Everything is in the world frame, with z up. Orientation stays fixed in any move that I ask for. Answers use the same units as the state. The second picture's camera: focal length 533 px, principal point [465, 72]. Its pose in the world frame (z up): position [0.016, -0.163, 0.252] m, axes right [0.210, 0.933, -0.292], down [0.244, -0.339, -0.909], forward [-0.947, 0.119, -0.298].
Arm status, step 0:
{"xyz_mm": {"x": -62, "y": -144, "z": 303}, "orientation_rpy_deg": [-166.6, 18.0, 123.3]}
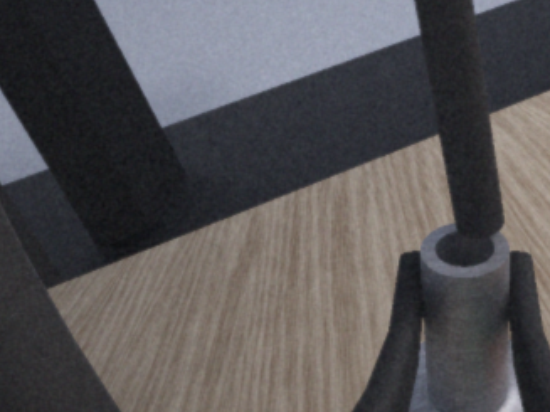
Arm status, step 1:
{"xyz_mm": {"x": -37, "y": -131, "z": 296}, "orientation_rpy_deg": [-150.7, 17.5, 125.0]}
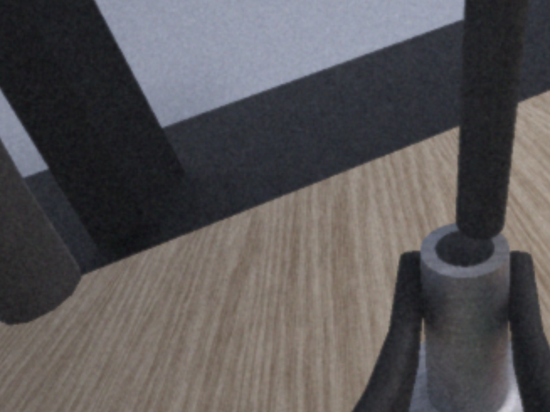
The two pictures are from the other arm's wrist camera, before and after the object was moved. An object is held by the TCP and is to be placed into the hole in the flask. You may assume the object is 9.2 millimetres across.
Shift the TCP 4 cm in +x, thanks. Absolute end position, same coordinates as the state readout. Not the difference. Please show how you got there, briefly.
Now at {"x": -37, "y": -131, "z": 296}
Move by {"x": 40, "y": 0, "z": 0}
x: -37 + 40 = 3
y: -131 + 0 = -131
z: 296 + 0 = 296
Answer: {"x": 3, "y": -131, "z": 296}
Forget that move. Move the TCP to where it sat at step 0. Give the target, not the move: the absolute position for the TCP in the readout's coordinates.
{"x": -62, "y": -144, "z": 303}
